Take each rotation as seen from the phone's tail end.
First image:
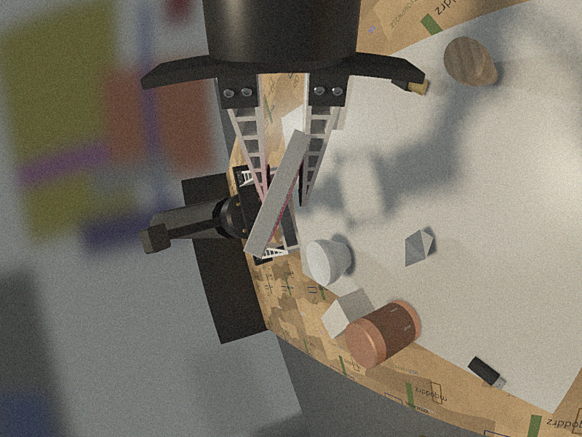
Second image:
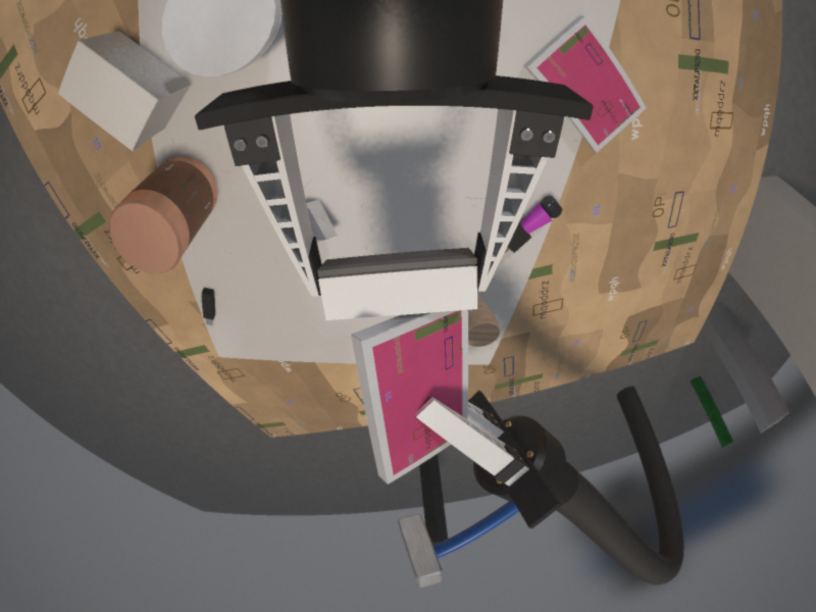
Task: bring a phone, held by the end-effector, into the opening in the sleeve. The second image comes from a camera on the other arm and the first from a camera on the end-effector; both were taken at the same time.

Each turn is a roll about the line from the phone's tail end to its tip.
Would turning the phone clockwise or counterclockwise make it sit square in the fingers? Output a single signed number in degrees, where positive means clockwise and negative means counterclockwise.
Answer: -24

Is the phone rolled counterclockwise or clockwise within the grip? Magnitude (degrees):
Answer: 24° clockwise
